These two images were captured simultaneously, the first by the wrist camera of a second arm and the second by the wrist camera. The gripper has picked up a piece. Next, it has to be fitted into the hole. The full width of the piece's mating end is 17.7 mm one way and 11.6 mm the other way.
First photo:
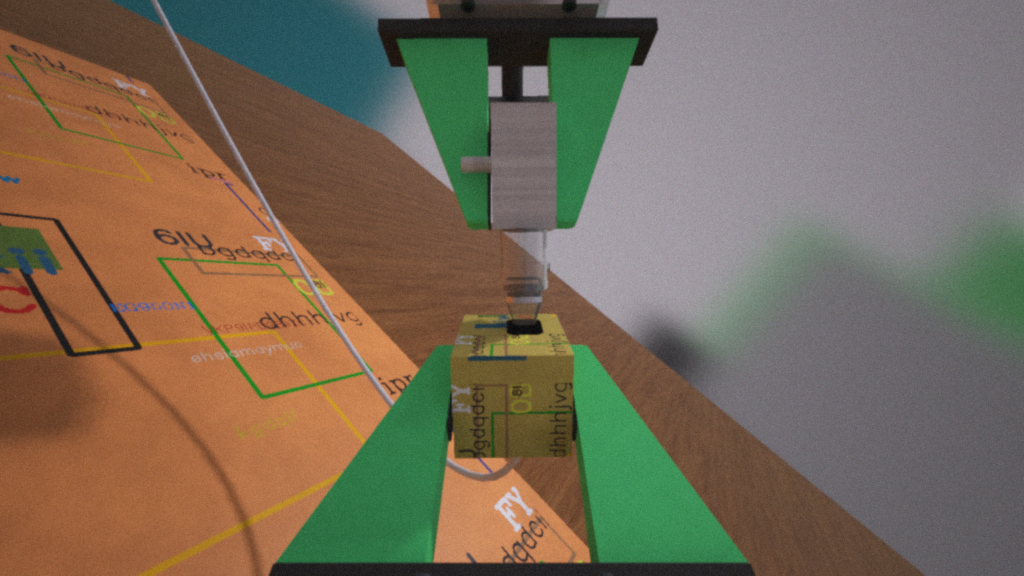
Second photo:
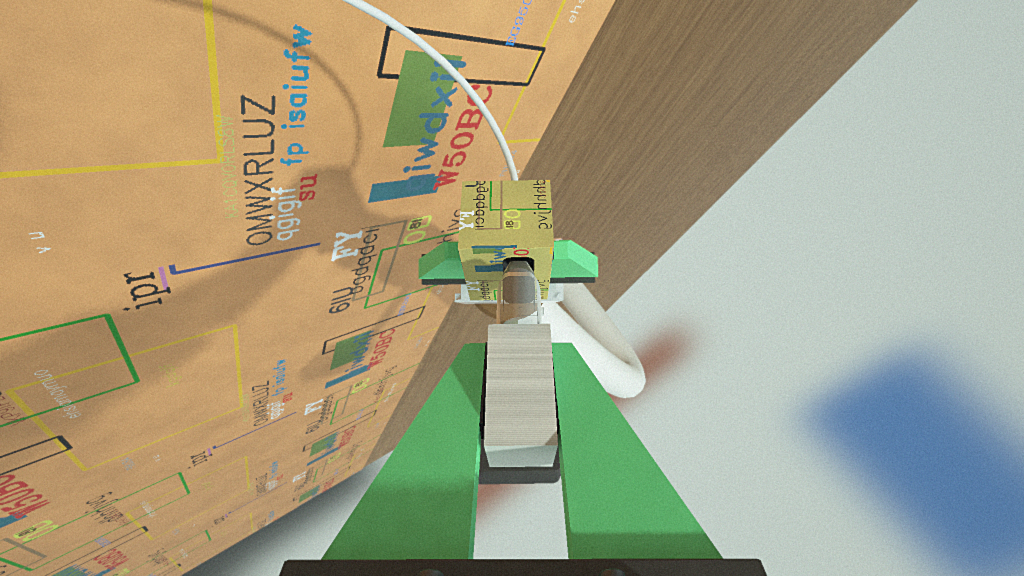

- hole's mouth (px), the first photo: (524, 326)

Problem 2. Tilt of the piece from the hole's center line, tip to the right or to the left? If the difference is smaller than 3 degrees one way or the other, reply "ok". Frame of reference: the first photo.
ok
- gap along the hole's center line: 1.0 mm
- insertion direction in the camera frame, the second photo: [-0.01, -0.88, 0.47]
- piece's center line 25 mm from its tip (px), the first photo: (523, 248)
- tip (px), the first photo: (523, 322)
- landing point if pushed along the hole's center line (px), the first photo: (523, 324)
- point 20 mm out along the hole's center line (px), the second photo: (519, 316)
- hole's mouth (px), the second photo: (518, 269)

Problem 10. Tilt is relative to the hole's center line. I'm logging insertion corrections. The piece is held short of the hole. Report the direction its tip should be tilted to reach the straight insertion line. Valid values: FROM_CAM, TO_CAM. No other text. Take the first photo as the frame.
FROM_CAM

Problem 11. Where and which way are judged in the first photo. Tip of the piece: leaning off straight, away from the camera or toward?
Toward
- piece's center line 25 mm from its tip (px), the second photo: (519, 326)
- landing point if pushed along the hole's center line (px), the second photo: (518, 267)
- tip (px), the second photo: (518, 269)

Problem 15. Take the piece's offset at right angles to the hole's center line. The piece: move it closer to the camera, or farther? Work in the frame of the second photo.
Farther
